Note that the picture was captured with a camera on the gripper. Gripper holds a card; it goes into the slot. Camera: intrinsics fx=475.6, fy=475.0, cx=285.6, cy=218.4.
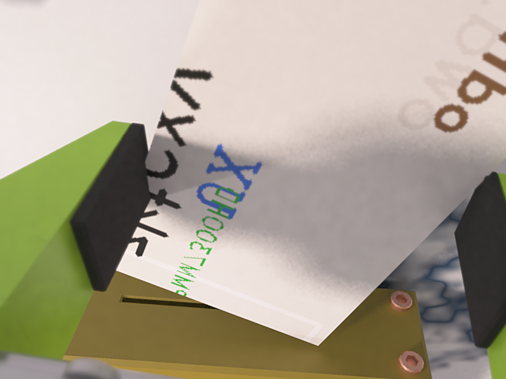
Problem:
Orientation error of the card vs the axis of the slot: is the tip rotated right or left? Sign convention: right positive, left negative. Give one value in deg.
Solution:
-21
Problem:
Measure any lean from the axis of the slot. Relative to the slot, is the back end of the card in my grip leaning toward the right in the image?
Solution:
Yes
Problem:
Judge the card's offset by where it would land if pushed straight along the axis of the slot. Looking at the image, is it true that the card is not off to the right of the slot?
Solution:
Yes
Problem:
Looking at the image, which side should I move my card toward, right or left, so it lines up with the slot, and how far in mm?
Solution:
Right, 1 mm
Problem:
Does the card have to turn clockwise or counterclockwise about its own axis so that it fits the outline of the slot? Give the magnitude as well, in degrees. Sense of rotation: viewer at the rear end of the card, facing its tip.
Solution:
Counterclockwise, 5°
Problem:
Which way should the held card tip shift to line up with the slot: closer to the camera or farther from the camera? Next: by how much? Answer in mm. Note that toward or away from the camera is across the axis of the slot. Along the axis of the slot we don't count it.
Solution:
Farther, 8 mm
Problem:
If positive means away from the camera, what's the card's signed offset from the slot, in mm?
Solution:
-8 mm
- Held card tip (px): [219, 307]
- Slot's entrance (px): [224, 306]
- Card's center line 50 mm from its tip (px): [316, 158]
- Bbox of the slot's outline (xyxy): [124, 296, 321, 315]
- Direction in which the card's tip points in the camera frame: [-0.43, 0.64, 0.64]
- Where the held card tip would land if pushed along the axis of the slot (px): [220, 331]
